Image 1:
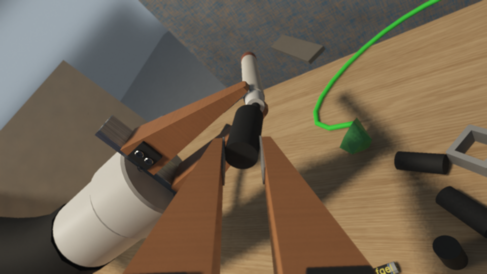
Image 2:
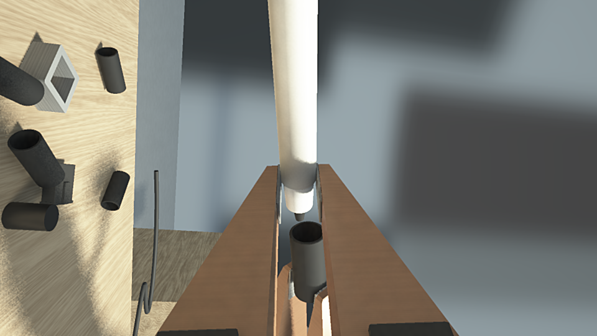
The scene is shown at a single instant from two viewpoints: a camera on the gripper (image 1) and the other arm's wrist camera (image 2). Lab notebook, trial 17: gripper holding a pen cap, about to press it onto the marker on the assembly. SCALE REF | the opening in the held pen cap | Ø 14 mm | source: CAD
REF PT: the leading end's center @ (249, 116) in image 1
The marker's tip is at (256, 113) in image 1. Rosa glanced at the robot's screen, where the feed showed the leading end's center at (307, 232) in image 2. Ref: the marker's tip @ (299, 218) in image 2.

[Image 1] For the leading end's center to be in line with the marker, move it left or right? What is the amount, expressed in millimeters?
Right, 4.3 mm
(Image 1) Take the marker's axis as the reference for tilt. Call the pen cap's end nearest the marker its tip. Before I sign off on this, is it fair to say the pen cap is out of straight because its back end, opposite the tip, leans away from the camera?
Yes
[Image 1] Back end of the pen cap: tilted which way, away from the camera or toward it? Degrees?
Away from the camera, 4°
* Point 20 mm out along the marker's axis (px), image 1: (258, 128)
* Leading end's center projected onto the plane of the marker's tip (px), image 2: (307, 223)
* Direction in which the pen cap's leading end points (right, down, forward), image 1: [0.12, -0.57, 0.81]
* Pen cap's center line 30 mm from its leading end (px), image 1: (242, 148)
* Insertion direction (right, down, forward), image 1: [-0.02, -0.50, 0.87]
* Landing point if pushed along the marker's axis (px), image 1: (248, 112)
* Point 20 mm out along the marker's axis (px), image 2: (300, 247)
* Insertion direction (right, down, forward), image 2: [-0.02, -0.78, -0.63]
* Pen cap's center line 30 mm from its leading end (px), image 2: (310, 280)
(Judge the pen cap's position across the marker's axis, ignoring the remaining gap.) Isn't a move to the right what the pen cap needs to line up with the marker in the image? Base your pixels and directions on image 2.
No
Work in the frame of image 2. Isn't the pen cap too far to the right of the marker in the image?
Yes
